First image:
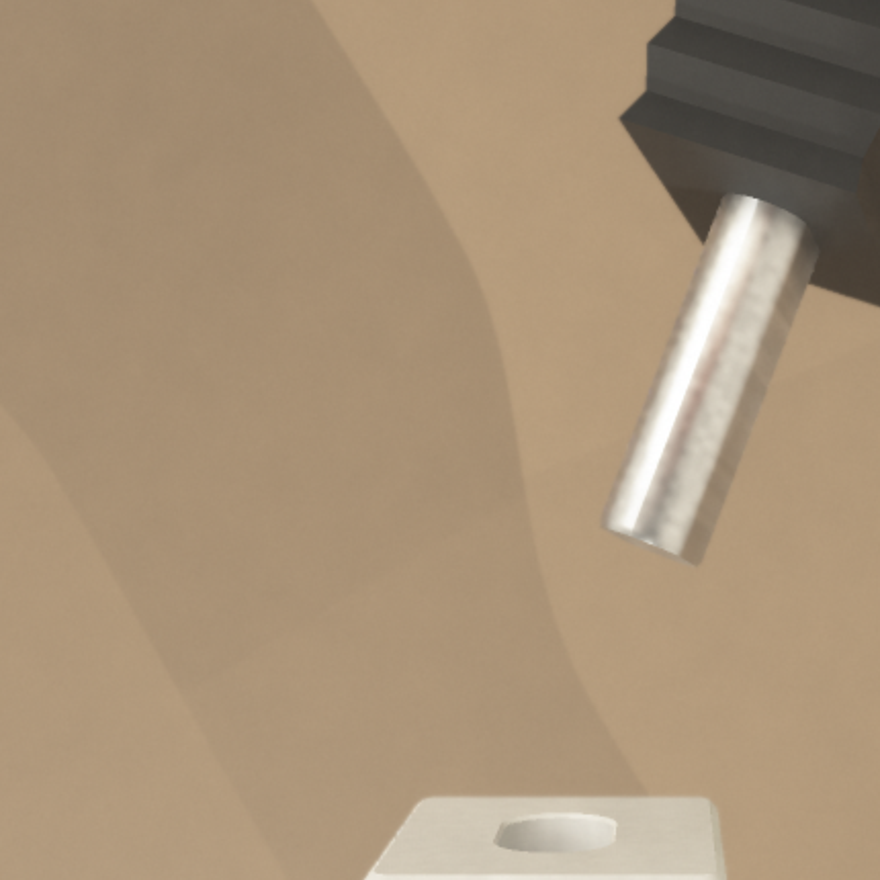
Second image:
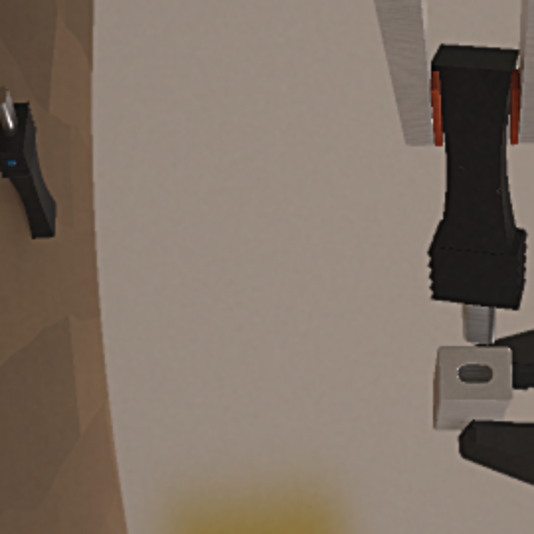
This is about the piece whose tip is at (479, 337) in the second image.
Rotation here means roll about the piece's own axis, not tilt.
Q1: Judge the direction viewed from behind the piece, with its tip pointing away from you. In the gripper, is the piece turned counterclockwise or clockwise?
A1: clockwise
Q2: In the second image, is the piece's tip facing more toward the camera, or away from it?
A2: away
